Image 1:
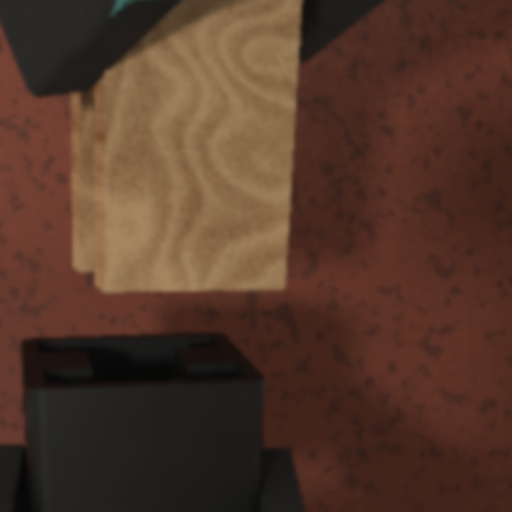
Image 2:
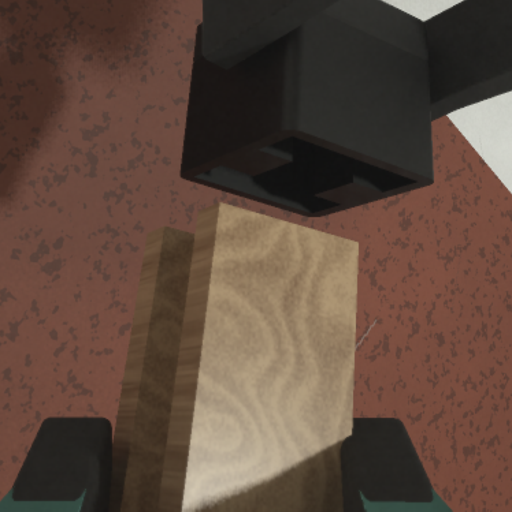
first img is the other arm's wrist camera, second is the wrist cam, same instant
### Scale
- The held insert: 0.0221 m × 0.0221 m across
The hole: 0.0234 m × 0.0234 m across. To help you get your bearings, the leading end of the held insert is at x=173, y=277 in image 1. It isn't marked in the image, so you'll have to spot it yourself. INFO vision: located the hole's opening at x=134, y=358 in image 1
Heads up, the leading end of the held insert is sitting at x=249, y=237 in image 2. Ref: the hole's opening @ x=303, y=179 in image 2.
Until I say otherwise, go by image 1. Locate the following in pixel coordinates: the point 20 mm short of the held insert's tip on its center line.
x=177, y=109

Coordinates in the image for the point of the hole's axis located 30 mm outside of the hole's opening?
x=132, y=103

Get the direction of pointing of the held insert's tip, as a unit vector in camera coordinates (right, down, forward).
[-0.02, 0.94, 0.34]

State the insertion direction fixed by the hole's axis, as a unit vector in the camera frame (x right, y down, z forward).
[0.00, 0.93, 0.36]

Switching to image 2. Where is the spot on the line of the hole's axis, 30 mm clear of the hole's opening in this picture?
x=295, y=401

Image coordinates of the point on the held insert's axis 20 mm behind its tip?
x=233, y=388

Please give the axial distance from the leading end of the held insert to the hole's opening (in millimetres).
9

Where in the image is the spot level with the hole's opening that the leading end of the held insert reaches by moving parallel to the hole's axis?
x=253, y=177

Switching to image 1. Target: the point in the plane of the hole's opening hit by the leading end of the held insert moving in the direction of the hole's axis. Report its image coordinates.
x=173, y=347

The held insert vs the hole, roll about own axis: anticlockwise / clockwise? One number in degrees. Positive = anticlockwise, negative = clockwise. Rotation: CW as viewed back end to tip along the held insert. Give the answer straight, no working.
5

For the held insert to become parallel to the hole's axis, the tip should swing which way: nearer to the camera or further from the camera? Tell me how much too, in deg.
1° further

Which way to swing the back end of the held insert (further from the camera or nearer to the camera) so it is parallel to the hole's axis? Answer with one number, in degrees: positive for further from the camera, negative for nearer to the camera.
-1

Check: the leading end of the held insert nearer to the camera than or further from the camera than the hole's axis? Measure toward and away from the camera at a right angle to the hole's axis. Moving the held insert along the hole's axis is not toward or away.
Further

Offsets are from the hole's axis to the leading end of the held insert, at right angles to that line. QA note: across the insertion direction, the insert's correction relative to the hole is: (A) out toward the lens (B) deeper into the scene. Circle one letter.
A

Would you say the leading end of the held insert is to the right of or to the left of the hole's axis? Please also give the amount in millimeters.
5 mm right

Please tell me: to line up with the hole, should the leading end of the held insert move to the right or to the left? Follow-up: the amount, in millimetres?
5 mm left
